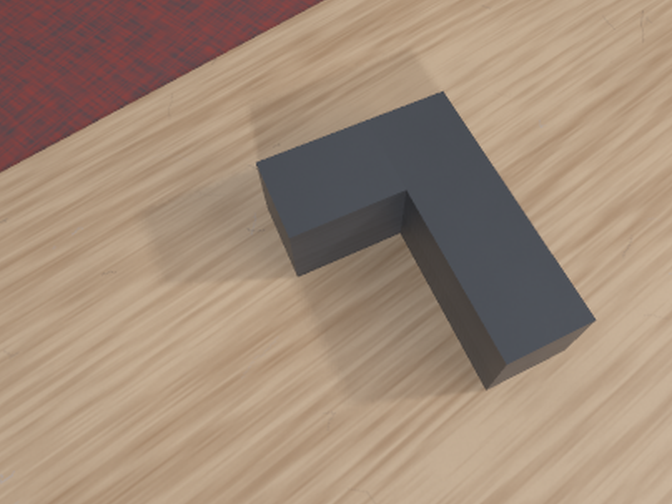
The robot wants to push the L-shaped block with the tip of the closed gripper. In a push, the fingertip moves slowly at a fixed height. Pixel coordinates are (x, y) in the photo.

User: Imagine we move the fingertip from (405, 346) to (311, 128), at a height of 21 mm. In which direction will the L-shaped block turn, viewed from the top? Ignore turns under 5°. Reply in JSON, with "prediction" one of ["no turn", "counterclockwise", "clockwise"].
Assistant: {"prediction": "clockwise"}
